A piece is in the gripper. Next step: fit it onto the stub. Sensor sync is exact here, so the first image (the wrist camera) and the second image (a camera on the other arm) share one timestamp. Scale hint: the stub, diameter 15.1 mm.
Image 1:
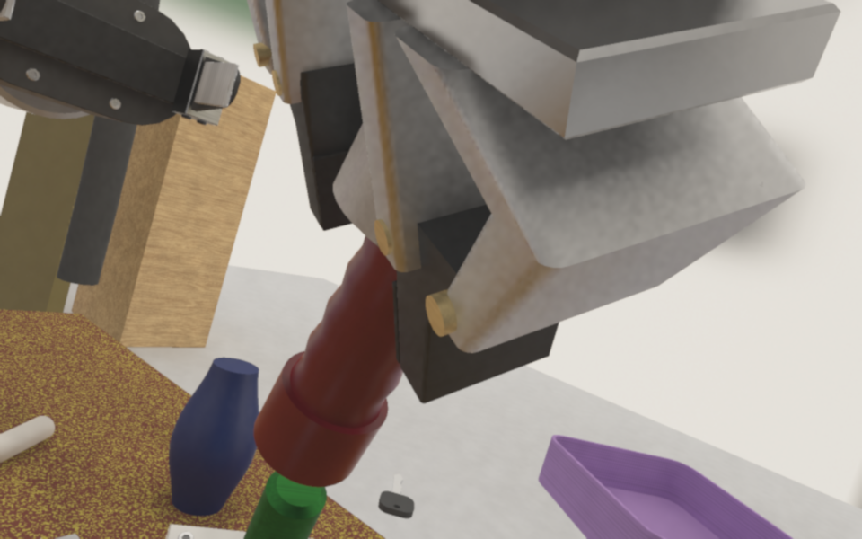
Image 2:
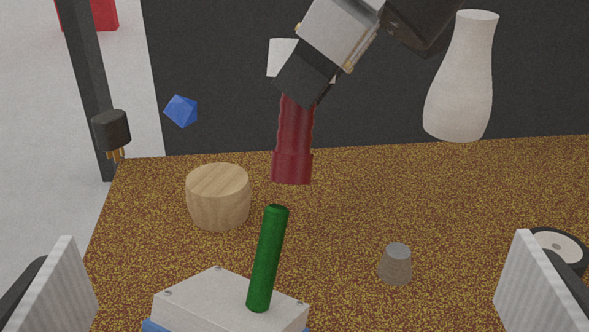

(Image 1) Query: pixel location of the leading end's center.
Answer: (306, 441)

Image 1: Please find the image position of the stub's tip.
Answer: (299, 486)

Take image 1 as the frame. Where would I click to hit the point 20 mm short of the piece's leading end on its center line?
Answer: (343, 377)

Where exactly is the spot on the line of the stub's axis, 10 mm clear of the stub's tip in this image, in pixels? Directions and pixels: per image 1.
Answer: (311, 458)

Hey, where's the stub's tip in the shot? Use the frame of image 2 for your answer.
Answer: (278, 206)

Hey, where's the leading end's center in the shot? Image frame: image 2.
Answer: (289, 180)

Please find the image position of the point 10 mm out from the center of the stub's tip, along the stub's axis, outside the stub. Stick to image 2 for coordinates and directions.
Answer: (281, 190)

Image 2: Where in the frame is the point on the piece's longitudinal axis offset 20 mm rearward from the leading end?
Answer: (293, 146)

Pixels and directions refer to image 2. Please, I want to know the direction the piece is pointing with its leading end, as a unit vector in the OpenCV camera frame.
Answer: [-0.11, 0.98, 0.16]

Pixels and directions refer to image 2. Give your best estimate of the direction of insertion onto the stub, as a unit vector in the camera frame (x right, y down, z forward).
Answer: [-0.21, 0.96, 0.18]

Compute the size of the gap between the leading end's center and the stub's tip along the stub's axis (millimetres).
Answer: 16.9 mm

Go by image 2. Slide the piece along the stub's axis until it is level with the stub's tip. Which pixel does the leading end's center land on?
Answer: (284, 207)

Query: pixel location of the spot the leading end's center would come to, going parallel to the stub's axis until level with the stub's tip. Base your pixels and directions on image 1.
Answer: (285, 489)

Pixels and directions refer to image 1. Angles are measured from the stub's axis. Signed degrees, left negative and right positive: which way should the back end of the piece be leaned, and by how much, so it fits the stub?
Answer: -5°

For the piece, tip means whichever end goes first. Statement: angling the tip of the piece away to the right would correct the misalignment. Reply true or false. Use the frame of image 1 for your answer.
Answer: true

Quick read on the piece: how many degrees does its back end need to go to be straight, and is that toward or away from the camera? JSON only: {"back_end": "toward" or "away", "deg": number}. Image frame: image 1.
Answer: {"back_end": "toward", "deg": 3}

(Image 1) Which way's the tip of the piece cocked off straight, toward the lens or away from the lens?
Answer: Toward
